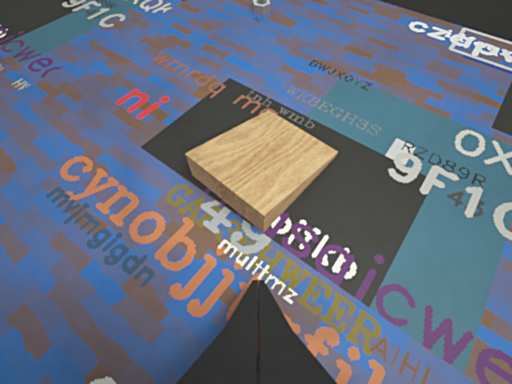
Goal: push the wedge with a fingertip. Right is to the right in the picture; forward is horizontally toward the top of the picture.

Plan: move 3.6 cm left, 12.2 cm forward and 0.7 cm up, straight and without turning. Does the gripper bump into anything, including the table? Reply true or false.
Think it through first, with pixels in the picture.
Path of the gripper's tip: (258, 285) to (205, 102)
Height above the table: 0.6 cm to 1.3 cm
After 4.2 cm, a finger hits the wedge at (240, 204).
Answer: true

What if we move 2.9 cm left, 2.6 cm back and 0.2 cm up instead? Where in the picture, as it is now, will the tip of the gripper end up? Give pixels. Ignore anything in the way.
(190, 348)

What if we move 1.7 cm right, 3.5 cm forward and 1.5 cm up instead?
(292, 206)
